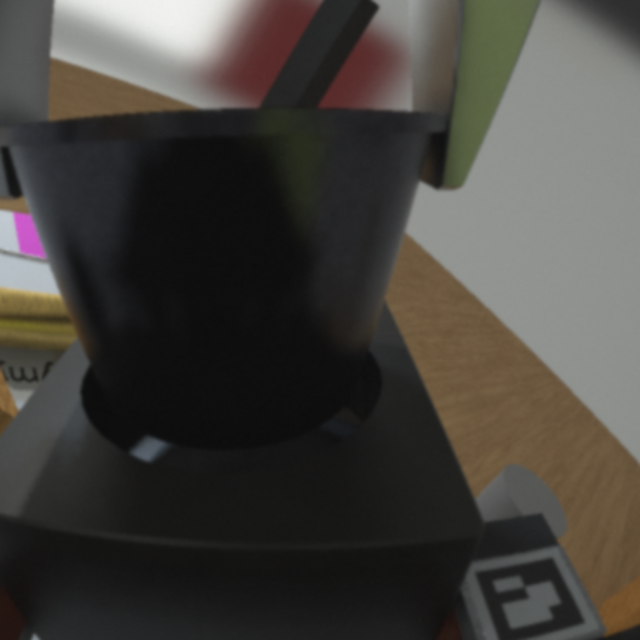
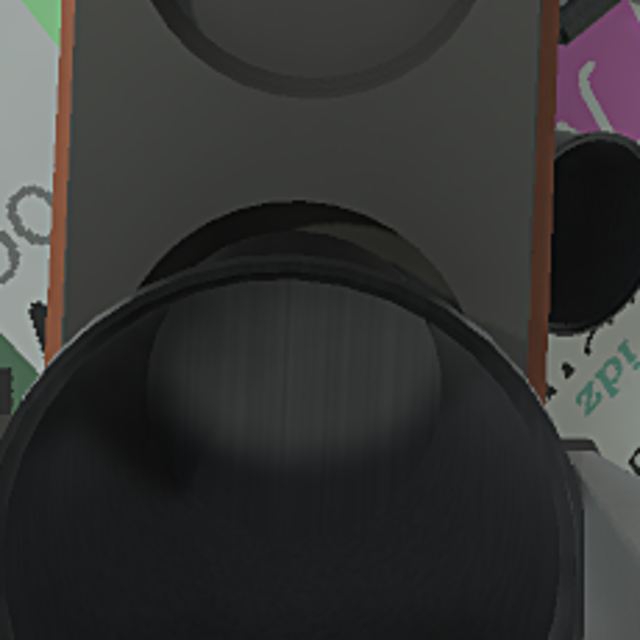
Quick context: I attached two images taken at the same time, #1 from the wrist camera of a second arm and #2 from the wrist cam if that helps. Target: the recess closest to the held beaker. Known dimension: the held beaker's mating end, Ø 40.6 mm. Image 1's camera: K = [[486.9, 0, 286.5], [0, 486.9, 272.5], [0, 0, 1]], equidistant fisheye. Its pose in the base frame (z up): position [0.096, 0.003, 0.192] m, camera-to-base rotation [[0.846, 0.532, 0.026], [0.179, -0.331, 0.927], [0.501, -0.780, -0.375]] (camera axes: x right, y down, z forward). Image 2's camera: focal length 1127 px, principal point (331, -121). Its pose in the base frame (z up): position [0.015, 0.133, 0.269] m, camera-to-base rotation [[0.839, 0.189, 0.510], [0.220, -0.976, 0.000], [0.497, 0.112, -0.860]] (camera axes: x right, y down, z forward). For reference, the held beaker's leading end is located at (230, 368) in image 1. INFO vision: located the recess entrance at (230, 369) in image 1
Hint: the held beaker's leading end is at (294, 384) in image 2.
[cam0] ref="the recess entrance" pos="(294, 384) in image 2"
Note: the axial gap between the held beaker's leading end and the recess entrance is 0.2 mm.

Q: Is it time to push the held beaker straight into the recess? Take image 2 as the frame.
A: Yes. It's lined up and straight, so guide it straight in.
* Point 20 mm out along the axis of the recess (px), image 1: (223, 249)
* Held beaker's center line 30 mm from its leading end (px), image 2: (284, 513)
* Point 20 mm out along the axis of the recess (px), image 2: (288, 463)
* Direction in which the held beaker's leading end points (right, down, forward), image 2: [0.00, 0.00, 1.00]
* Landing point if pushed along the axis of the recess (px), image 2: (294, 384)
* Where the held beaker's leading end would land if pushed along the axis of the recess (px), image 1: (230, 369)
